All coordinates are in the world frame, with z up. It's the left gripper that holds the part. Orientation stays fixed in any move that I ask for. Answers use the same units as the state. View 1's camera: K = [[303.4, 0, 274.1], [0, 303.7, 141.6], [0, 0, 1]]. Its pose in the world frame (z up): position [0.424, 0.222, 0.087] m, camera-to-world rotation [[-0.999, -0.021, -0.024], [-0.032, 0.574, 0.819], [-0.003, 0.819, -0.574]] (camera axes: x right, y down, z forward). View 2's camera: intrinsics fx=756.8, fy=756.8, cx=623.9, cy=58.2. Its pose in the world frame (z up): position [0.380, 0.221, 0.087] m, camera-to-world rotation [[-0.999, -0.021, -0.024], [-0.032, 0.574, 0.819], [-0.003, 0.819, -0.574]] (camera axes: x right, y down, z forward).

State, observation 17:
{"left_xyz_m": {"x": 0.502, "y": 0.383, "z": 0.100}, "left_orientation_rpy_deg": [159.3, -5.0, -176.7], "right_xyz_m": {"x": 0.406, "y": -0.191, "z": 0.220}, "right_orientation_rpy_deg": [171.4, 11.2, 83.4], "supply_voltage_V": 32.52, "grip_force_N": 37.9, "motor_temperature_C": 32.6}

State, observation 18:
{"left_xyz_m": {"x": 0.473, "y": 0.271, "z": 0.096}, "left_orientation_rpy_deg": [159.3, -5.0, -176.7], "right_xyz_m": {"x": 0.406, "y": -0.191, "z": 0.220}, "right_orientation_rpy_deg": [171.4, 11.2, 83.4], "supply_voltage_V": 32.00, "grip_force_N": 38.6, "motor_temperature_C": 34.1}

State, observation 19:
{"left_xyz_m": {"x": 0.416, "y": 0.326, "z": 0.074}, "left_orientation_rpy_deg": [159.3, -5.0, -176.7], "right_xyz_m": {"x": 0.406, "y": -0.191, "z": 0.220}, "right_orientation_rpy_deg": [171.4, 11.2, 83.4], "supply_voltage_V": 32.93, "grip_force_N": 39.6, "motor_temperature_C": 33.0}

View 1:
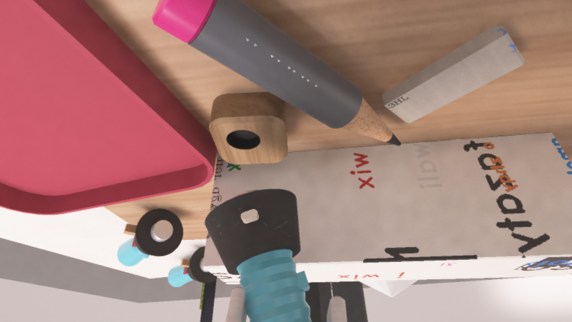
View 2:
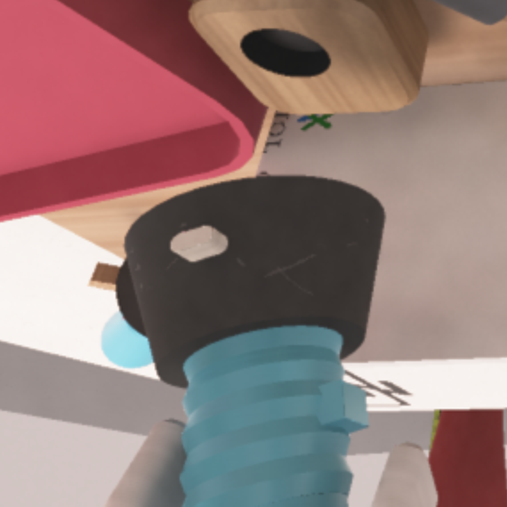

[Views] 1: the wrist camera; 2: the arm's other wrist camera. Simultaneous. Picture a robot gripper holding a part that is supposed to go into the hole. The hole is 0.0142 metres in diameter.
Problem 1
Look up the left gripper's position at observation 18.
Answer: {"x": 0.473, "y": 0.271, "z": 0.096}
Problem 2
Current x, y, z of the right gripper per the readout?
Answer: {"x": 0.406, "y": -0.191, "z": 0.220}
